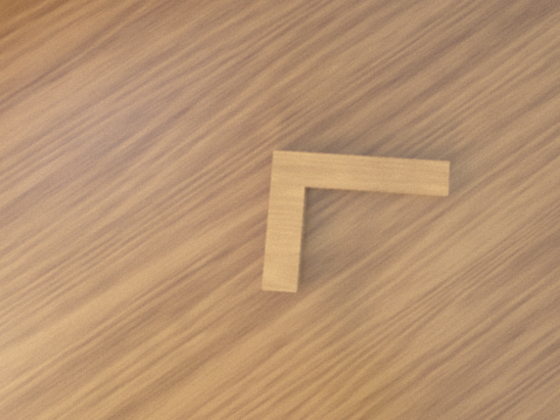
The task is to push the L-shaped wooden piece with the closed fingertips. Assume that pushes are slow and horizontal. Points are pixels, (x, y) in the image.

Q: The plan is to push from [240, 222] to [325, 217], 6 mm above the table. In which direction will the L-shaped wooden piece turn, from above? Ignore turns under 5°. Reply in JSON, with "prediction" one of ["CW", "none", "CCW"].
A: {"prediction": "CCW"}
